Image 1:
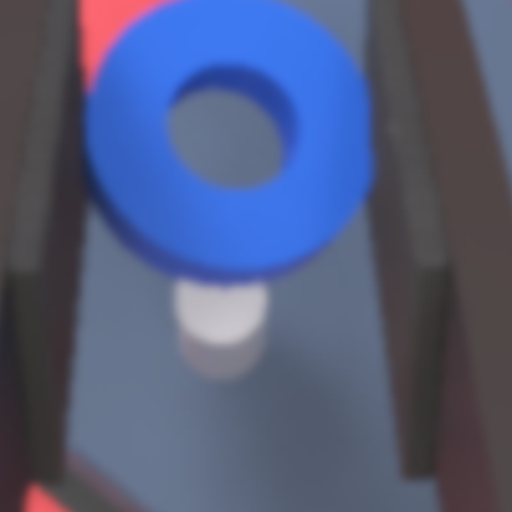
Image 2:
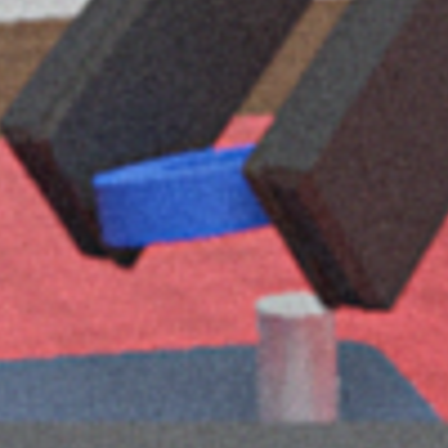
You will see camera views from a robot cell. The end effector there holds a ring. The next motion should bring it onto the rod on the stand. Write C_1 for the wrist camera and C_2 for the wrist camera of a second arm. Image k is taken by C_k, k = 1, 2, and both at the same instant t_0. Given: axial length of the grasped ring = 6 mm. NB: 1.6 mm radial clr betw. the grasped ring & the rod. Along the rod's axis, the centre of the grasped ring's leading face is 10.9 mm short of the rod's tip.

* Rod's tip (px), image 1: (220,299)
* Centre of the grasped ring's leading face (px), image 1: (219,150)
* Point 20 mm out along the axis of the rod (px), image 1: (218,236)
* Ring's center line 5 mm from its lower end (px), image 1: (230,131)
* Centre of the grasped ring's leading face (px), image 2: (227,221)
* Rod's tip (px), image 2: (295,304)
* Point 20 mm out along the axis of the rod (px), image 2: (291,117)
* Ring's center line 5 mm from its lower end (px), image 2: (218,173)
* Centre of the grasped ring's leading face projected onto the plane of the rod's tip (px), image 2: (230,326)
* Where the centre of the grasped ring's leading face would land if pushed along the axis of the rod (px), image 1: (220,189)
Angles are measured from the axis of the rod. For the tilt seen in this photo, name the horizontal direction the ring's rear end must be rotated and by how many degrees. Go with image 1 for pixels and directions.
Left, 11°
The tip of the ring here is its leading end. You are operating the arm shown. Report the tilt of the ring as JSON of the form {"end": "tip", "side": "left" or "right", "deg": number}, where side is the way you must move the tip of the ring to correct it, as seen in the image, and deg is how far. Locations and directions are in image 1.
{"end": "tip", "side": "right", "deg": 11}
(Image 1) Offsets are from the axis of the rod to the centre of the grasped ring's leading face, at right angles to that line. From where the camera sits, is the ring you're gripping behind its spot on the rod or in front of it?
Behind
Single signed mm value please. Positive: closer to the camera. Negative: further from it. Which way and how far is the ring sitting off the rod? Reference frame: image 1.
-10.7
